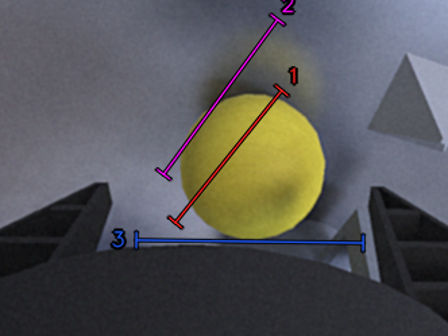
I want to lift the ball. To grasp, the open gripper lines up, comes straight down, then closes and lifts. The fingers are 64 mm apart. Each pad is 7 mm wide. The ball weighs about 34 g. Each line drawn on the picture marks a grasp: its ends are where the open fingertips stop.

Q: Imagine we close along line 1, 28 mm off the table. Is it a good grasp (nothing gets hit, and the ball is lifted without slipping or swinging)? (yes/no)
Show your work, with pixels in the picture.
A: Open fingertips: (175, 222) and (281, 90)
Way in: clear.
The fingers overlap it by 19 mm from their tips.
Width at the pads: 44 mm
Once gripped, the pads press on it about 20° from head-on.
Weight: about 34 g
Center of mass: (252, 166), 10 mm horizontally from the middle of where it's gripped
The pads can hold that.
Answer: yes
